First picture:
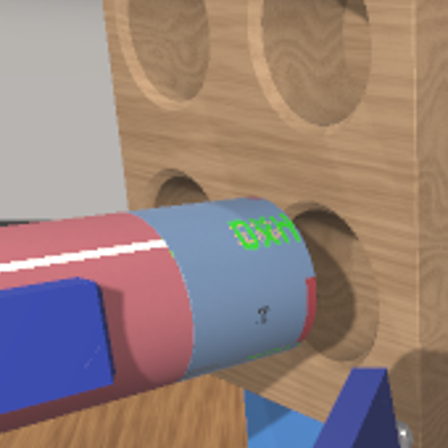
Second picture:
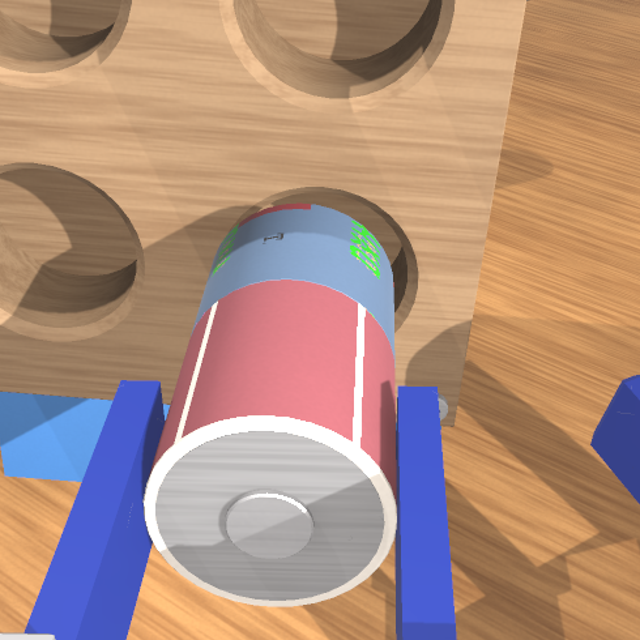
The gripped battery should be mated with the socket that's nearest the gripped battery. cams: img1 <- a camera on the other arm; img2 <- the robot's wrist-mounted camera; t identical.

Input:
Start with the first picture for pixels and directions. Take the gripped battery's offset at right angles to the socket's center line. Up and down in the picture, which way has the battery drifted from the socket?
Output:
Up

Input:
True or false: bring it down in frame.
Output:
True

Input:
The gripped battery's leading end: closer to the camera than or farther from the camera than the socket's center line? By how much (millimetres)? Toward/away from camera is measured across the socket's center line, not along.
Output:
0.8 mm farther

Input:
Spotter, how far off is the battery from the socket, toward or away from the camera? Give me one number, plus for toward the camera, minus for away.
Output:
-0.8 mm
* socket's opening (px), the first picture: (319, 288)
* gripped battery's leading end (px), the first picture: (267, 275)
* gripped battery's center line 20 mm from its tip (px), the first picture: (176, 293)
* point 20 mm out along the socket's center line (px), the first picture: (237, 307)
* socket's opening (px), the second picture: (317, 279)
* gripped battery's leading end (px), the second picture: (302, 285)
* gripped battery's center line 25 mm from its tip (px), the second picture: (291, 364)
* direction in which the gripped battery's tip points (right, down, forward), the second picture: [0.03, -0.56, 0.83]
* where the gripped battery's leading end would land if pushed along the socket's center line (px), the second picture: (306, 256)
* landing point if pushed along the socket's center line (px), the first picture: (311, 266)
